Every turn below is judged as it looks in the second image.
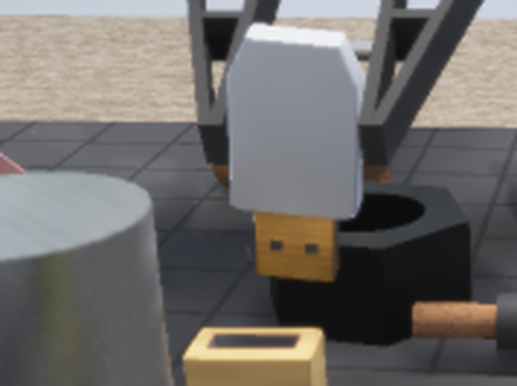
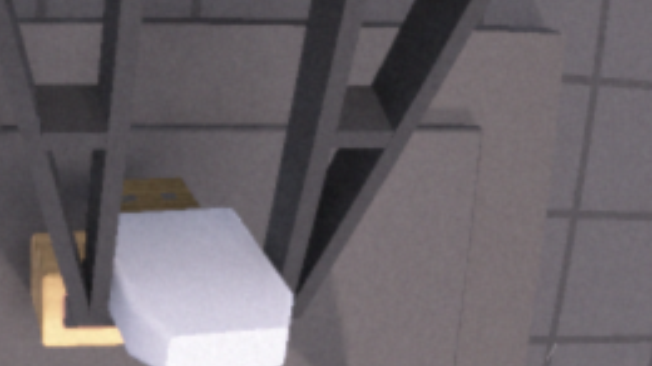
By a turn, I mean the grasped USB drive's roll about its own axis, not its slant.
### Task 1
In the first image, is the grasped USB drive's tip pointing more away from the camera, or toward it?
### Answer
Away
